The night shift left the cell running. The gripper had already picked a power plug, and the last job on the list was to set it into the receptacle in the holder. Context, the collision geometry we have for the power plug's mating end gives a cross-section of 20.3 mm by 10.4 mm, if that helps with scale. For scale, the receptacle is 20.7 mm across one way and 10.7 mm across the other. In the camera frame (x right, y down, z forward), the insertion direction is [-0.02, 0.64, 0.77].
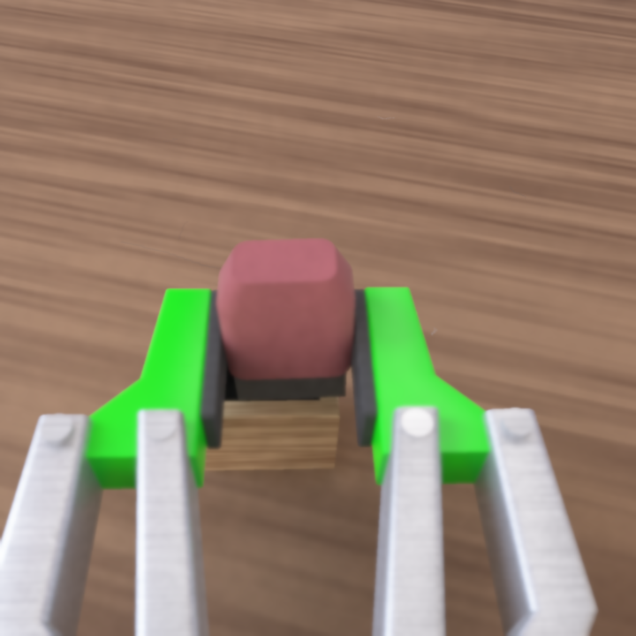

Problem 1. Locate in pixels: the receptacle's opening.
[266, 377]
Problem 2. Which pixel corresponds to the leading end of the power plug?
[291, 376]
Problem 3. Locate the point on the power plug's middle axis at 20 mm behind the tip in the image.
[287, 309]
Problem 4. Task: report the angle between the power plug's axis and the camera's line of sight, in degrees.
35
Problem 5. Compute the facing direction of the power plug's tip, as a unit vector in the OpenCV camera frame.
[0.02, 0.65, 0.76]
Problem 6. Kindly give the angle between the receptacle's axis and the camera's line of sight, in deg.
35
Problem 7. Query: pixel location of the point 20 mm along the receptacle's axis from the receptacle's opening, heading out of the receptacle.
[262, 311]
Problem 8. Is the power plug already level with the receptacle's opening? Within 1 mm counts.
Yes
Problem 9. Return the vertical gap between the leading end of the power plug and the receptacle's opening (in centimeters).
0.05
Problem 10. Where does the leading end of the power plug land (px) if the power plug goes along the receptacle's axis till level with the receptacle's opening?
[291, 378]
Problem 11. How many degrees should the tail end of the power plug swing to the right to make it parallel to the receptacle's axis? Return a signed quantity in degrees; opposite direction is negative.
+2
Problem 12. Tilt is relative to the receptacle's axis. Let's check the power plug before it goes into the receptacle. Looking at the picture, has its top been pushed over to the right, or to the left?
Left
